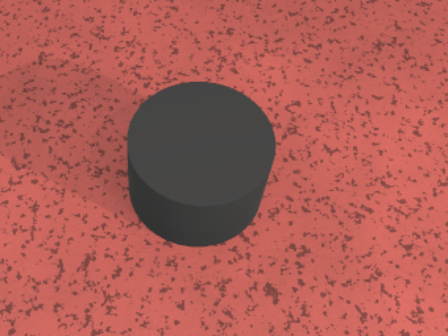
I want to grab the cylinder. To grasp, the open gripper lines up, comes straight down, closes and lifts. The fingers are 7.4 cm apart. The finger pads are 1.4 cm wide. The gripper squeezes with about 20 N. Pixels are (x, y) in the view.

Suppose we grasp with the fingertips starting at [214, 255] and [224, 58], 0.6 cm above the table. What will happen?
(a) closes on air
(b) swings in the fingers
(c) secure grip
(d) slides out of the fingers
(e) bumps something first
c
